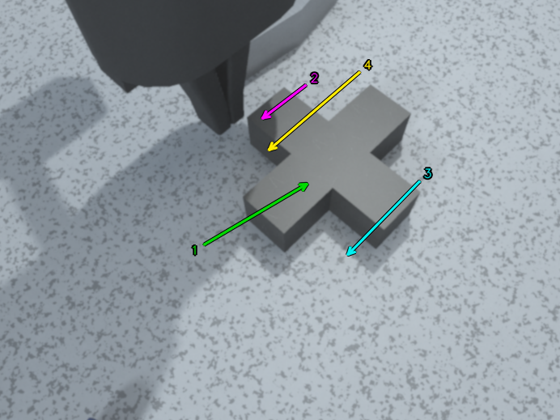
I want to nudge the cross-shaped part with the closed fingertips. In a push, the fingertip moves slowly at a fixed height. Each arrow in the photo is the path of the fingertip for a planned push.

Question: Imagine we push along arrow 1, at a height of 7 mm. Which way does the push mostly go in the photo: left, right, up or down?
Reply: right

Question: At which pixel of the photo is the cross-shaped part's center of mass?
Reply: (328, 166)

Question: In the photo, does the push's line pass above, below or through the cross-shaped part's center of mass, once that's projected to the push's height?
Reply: Through it

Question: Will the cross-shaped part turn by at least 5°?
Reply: No.
